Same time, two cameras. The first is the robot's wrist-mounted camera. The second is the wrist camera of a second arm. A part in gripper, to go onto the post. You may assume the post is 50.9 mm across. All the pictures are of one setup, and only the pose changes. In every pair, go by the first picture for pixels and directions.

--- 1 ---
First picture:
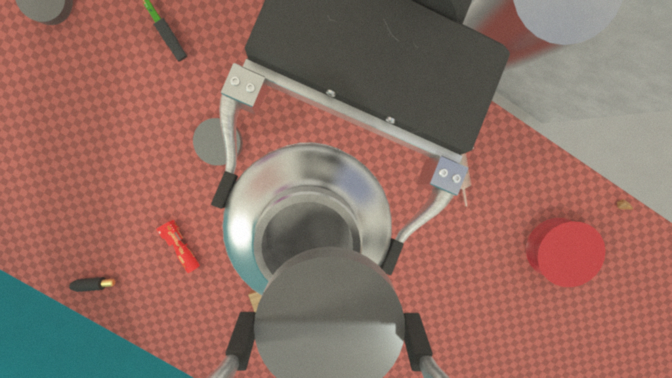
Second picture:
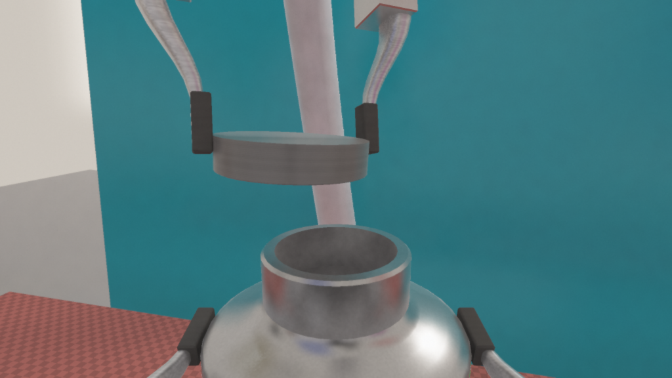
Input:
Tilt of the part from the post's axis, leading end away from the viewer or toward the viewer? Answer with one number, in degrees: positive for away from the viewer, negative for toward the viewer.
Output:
1

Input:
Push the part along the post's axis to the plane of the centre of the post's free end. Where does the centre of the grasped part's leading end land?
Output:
(327, 287)

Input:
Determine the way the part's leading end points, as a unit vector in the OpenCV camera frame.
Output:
[-0.01, -0.14, 0.99]

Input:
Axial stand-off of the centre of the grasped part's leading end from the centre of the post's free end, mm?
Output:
24.3 mm

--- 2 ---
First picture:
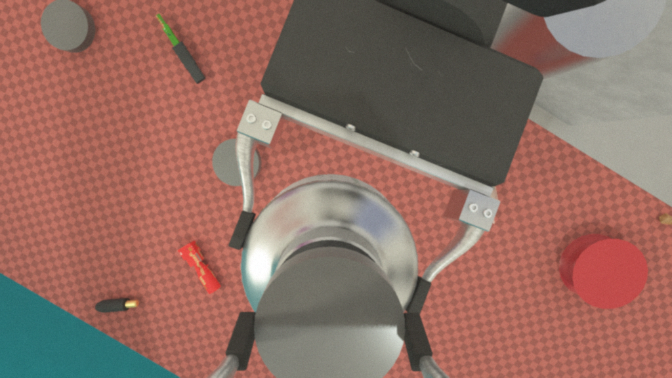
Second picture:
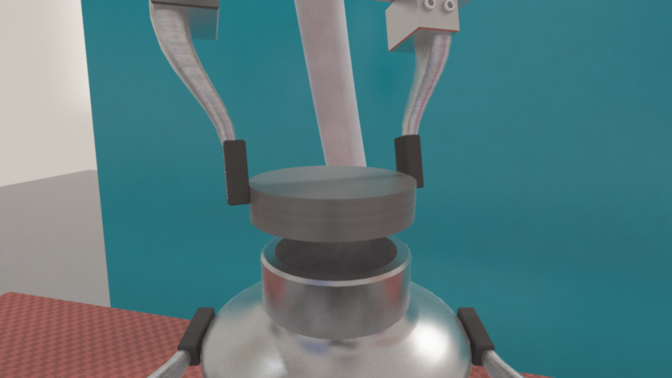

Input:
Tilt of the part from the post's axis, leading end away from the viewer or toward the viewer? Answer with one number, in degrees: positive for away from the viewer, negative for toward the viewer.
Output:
0

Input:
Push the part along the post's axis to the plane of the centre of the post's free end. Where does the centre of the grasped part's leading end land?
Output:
(330, 300)

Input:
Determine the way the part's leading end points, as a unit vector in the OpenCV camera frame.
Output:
[-0.01, -0.14, 0.99]

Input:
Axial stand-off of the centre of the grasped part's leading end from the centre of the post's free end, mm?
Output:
11.5 mm

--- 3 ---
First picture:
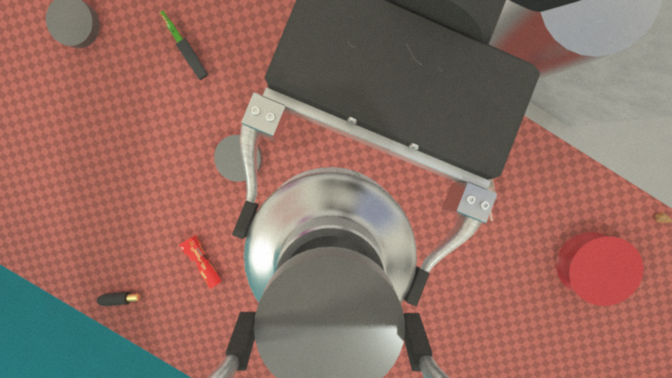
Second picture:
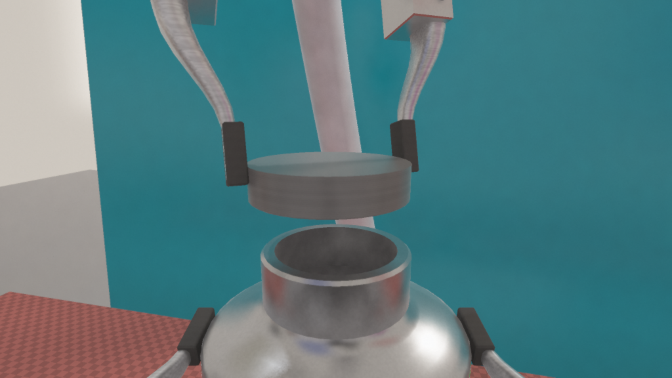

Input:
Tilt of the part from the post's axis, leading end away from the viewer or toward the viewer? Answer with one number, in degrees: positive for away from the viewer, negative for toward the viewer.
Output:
0

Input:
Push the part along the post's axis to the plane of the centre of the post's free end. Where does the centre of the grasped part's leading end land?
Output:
(330, 294)

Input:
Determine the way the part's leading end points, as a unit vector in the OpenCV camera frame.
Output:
[-0.01, -0.14, 0.99]

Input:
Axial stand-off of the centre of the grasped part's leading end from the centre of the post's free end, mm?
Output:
16.7 mm

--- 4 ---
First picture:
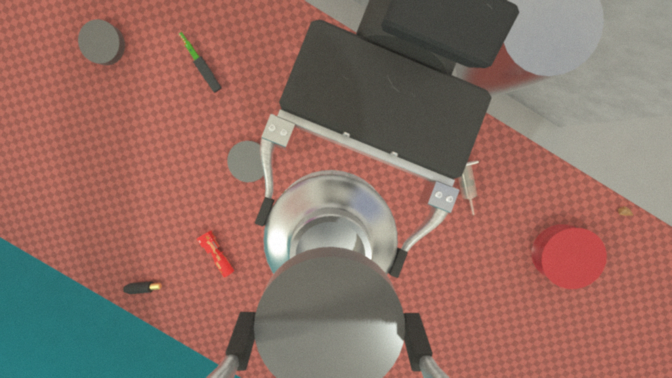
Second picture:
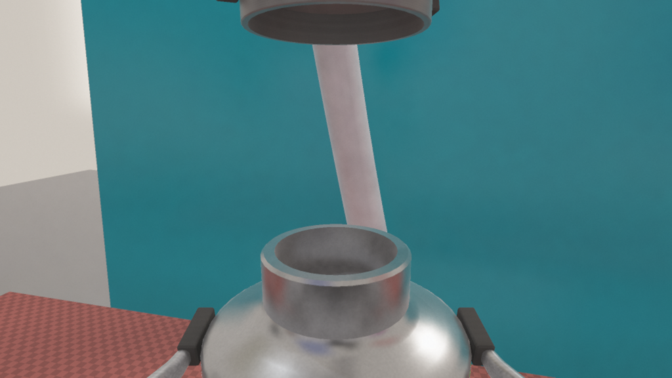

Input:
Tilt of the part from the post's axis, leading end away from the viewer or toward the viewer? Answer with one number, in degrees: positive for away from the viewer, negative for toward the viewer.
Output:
0

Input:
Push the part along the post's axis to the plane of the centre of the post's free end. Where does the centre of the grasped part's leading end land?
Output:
(330, 256)

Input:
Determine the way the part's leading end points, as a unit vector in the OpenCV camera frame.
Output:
[-0.01, -0.14, 0.99]

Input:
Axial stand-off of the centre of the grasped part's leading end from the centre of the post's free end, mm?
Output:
69.4 mm
